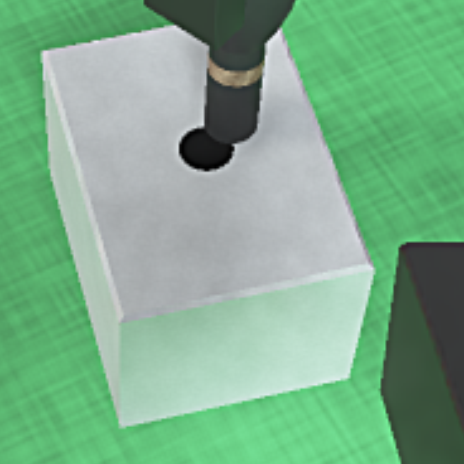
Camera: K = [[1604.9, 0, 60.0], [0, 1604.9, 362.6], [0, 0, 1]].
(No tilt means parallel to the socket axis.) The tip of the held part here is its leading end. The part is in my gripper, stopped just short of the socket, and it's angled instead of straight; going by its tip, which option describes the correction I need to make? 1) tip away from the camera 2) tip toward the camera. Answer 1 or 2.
1
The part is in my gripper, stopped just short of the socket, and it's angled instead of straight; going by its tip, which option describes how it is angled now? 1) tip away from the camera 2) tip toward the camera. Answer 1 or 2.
2
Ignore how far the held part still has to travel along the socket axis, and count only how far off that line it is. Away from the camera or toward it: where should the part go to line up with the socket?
Toward it
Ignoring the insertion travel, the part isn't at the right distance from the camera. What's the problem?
It's too far from the camera.
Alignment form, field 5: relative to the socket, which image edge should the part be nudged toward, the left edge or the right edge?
Left edge
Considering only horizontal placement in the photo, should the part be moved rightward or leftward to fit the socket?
It should be moved leftward.
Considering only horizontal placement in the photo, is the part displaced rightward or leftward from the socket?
It's displaced rightward.
